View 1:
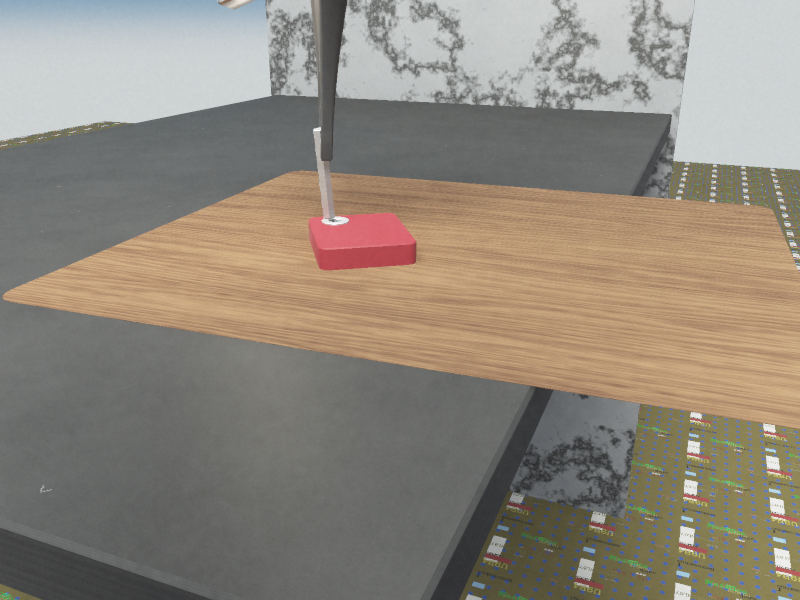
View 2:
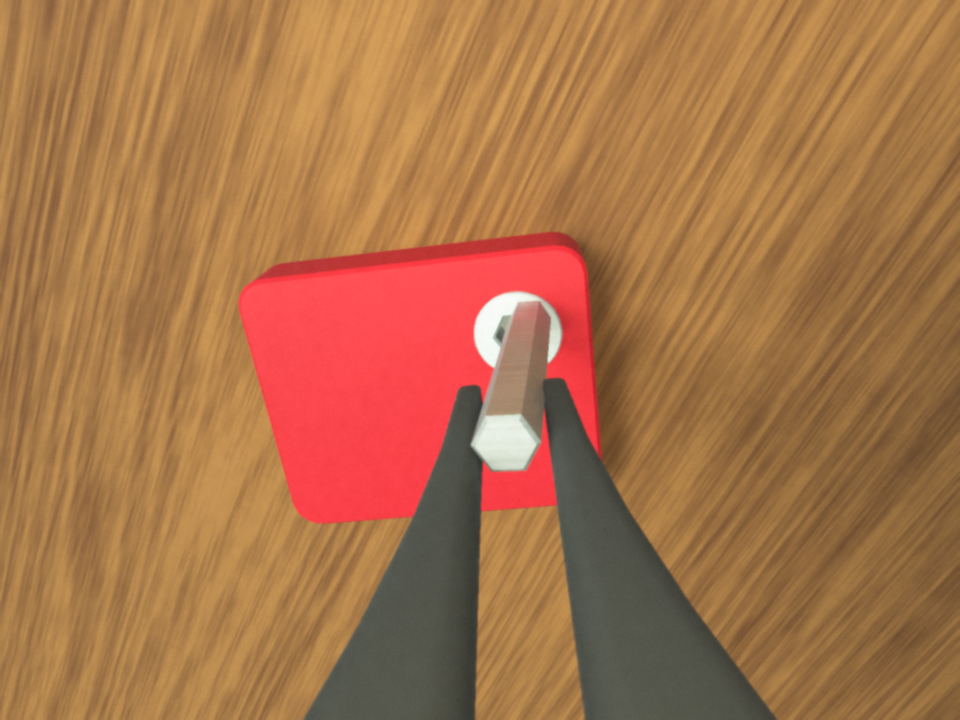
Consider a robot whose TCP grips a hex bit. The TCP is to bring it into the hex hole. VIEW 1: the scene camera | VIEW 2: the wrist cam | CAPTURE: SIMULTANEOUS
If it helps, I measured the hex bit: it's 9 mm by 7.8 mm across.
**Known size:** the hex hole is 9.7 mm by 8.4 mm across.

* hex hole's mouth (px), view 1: (335, 220)
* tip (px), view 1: (329, 217)
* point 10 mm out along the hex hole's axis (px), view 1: (334, 206)
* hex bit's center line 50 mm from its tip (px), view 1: (321, 146)
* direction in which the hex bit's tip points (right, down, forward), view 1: [0.07, 0.90, 0.42]
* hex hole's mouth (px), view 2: (517, 335)
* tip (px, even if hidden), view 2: (529, 318)
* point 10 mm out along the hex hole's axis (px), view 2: (517, 352)
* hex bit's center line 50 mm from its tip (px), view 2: (512, 408)
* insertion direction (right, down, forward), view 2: [0.05, -0.39, 0.92]
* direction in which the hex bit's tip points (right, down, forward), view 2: [0.11, -0.32, 0.94]
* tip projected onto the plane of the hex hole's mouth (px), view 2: (529, 316)
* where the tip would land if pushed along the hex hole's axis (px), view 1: (329, 219)
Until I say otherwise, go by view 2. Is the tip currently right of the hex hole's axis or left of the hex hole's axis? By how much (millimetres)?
right, 2.5 mm
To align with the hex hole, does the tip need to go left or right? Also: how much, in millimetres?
left, 2.5 mm
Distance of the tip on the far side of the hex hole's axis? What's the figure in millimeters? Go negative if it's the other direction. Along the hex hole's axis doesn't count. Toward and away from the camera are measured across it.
-4.3
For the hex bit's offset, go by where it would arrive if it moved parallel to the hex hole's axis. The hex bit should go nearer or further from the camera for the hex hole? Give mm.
Further, 4.3 mm.
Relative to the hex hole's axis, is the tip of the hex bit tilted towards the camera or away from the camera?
away
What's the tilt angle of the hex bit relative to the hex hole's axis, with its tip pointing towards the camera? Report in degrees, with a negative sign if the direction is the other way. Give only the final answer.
-4
